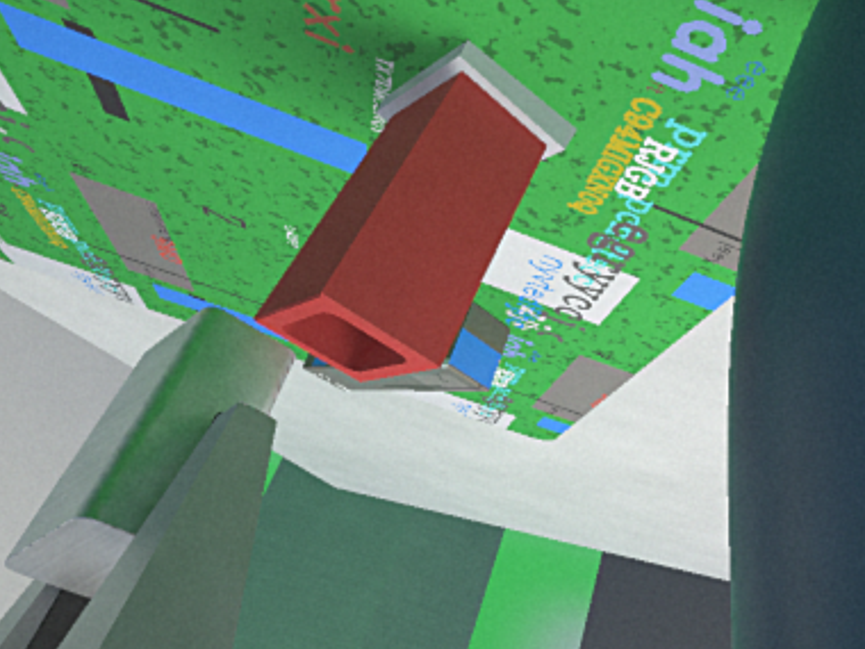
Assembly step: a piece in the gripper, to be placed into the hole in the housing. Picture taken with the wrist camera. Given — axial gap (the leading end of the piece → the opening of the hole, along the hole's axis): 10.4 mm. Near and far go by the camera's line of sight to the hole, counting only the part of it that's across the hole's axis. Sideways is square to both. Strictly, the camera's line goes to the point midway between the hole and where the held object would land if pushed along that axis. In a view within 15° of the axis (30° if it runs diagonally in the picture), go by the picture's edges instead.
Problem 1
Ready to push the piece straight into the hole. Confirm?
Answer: No. Tilt the piece's tail end 5.6° to the left and 19.5° away from the viewer, pivoting on its leading end. Roll it 2.1° anticlockwise, as seen from its tail end. Move the piece 14.2 mm to the right and 5.0 mm away from the viewer. Then guide it straight in.
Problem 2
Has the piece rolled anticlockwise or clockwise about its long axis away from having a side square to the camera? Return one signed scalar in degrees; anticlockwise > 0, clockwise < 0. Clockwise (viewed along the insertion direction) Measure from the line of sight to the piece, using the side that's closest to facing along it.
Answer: -16.0
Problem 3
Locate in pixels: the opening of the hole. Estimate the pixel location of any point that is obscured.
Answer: (342, 344)
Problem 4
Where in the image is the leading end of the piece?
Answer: (219, 356)
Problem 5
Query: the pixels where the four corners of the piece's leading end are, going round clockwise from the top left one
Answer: (137, 357), (211, 301), (302, 355), (227, 403)
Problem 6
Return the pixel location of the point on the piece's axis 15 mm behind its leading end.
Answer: (165, 452)
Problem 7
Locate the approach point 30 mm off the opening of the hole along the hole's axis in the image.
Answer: (228, 540)
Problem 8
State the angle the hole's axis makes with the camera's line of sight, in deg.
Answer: 73.2
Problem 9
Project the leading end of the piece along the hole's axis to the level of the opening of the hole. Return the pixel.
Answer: (262, 293)
